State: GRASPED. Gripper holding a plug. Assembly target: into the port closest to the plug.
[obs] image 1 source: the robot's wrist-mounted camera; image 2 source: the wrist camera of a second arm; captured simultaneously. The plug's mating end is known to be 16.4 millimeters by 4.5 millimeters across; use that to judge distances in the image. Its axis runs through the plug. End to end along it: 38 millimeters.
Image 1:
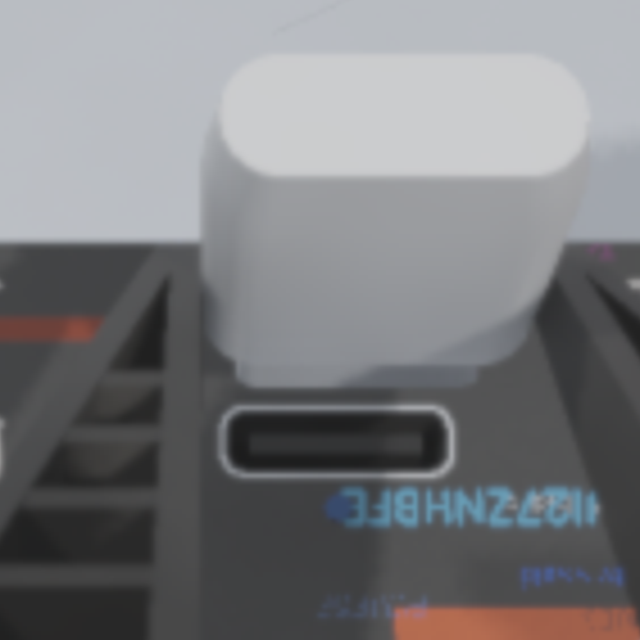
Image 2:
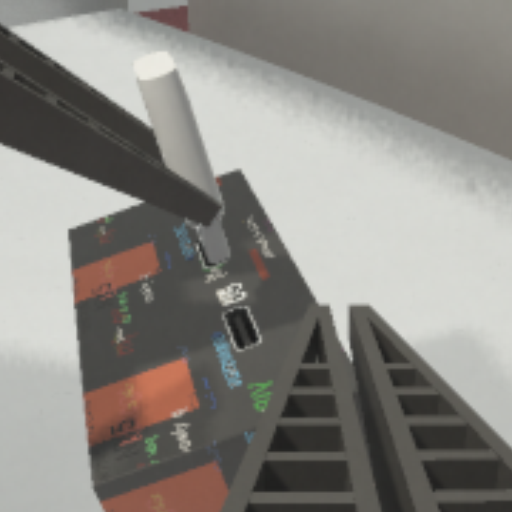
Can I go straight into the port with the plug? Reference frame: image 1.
Yes. It's lined up and straight, so push it straight in.
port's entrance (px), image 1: (337,441)
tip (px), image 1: (356,356)
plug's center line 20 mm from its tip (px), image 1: (378,246)
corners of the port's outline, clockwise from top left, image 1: (225,410), (447,410), (449,472), (225,472)
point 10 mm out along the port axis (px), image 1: (345,400)
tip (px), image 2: (214,245)
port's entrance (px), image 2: (241,327)
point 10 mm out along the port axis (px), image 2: (227,286)
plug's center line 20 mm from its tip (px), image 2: (183,154)
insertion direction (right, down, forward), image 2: [0.27, 0.82, 0.51]
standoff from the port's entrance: 19 mm
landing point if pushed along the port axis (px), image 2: (242,327)
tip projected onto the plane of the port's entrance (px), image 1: (340,440)
